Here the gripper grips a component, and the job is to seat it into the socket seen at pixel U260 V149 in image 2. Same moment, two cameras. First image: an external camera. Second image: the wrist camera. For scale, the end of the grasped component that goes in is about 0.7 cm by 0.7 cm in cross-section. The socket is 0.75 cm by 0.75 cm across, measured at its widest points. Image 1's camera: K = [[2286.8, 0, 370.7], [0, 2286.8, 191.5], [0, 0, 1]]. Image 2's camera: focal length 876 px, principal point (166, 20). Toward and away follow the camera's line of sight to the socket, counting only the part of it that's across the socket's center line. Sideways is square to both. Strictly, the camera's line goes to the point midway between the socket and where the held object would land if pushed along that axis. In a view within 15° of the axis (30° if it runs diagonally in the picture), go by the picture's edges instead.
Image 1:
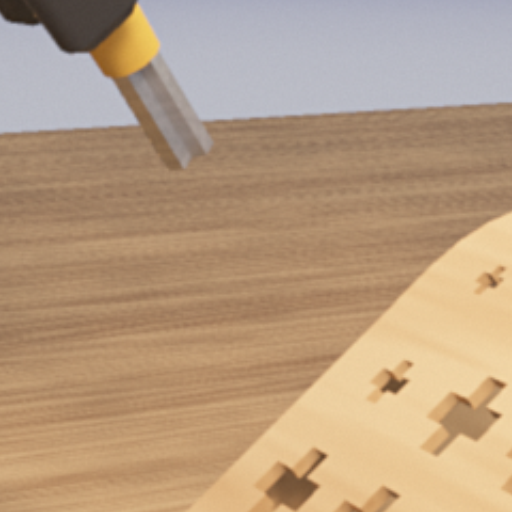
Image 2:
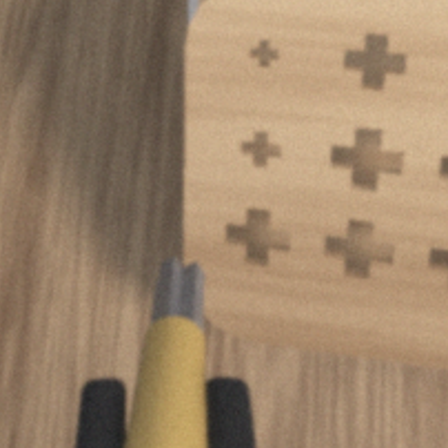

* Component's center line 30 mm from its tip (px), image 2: (167, 423)
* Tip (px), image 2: (180, 276)
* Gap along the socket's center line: 39.8 mm
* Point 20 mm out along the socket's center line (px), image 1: (303, 273)

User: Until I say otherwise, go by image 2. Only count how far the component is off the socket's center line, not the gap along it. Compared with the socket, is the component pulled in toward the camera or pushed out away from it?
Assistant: Pushed out
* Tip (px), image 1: (188, 152)

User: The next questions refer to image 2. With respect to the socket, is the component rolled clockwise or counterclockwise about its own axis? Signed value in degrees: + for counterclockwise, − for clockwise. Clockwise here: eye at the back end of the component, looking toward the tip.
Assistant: 32

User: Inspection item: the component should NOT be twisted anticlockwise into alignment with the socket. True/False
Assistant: True

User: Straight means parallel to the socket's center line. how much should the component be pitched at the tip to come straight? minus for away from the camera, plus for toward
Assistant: +7°

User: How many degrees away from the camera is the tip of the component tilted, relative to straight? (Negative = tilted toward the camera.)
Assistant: 7°
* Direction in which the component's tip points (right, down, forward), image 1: [0.42, 0.75, 0.52]
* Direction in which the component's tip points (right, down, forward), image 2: [0.06, -0.27, 0.96]
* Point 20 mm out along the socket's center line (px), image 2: (247, 207)
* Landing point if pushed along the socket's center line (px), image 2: (221, 146)
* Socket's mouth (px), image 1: (389, 381)
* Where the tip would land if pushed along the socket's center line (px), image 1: (362, 370)
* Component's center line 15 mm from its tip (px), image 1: (132, 60)
